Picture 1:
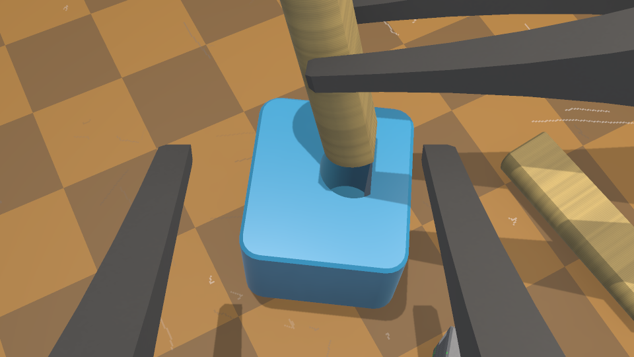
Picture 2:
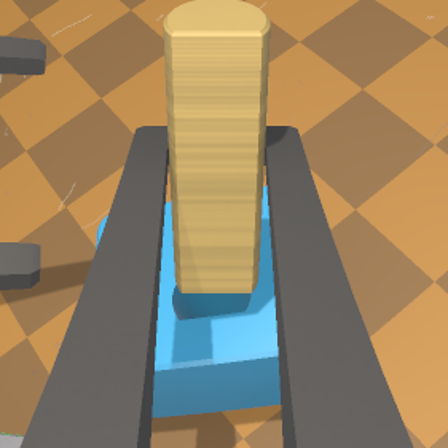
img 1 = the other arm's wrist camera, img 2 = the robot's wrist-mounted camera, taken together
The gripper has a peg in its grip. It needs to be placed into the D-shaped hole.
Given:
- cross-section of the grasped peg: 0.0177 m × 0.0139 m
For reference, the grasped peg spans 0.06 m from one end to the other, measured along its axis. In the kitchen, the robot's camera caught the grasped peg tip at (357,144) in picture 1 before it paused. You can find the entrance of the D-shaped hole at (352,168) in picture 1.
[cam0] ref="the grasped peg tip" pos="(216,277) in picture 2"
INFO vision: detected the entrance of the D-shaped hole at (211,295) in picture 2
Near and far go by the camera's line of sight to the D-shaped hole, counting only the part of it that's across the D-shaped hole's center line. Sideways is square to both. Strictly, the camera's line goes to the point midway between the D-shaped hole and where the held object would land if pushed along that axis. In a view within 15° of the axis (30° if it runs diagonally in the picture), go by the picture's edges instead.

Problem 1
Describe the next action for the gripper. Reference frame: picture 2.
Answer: Tilt the peg's rear end 18 deg to the left and 9 deg toward the viewer, pivoting on its tip. Shift the peg 2.8 mm to the left and 1.4 mm away from the viewer. Then guide it straight in.
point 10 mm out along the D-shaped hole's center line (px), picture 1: (355,150)
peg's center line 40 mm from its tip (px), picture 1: (326,19)
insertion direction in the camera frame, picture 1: [-0.02, 0.46, 0.89]
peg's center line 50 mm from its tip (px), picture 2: (216,71)
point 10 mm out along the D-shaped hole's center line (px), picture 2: (199,273)
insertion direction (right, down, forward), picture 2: [0.23, 0.59, 0.77]
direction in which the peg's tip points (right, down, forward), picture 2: [0.00, 0.80, 0.60]
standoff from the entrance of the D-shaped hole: 7.8 mm
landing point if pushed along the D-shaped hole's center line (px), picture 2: (225,294)
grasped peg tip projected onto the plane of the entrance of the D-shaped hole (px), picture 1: (354,158)
